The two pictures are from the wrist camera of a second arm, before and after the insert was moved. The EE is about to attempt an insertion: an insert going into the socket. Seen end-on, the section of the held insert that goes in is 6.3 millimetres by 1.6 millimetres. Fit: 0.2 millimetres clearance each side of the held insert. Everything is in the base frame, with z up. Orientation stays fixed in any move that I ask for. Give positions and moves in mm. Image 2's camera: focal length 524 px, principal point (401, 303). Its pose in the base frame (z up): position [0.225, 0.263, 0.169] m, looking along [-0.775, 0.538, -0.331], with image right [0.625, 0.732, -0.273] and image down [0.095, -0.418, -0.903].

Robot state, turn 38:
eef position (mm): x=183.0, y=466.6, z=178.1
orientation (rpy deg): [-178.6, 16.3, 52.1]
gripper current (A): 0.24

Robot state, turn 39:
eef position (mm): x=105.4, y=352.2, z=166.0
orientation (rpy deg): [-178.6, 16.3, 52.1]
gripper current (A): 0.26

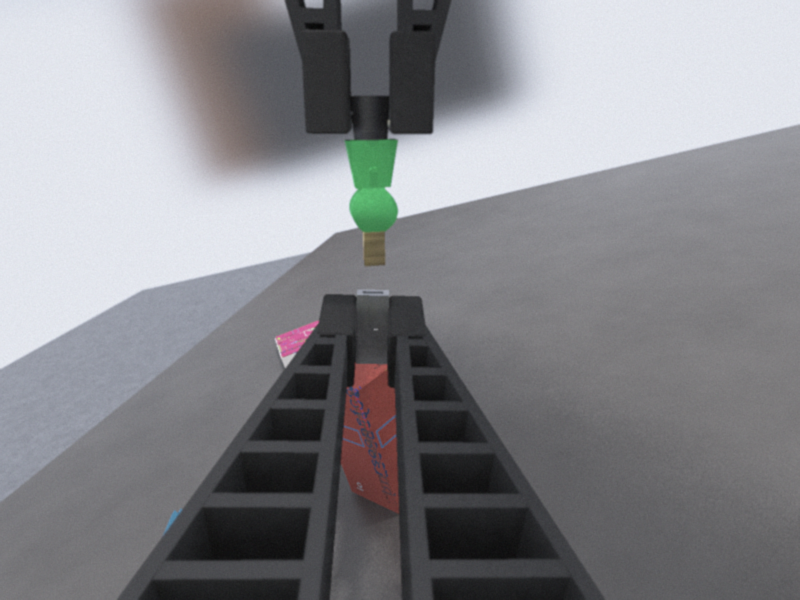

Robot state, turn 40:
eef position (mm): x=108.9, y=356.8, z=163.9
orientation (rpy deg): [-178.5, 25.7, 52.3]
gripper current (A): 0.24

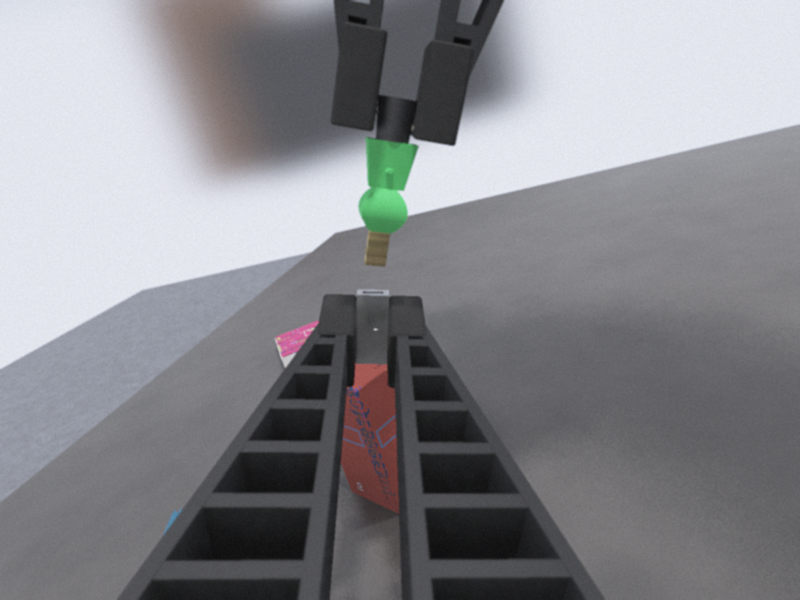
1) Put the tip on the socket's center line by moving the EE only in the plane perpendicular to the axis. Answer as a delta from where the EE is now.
x=-6.1, y=4.4, z=0.3

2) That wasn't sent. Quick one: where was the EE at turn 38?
x=183.0, y=466.6, z=178.1

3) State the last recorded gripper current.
0.24 A

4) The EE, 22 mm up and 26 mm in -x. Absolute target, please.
x=82.9, y=356.8, z=185.9
